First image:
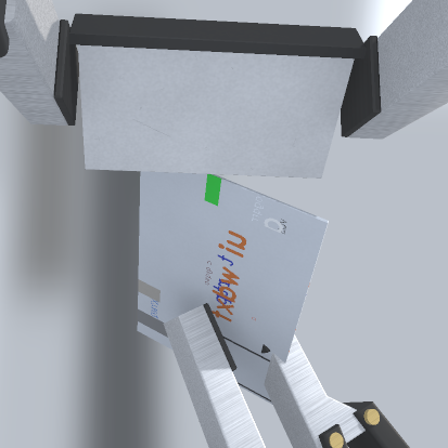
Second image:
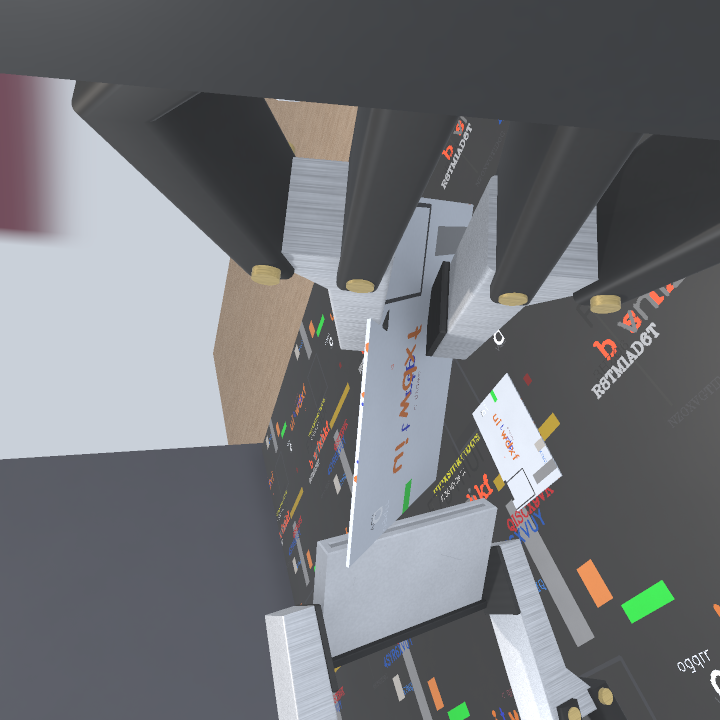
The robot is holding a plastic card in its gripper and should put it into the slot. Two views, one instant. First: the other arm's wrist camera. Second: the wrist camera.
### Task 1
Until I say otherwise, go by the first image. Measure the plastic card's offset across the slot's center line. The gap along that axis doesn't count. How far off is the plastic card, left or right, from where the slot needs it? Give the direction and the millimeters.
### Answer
7 mm right
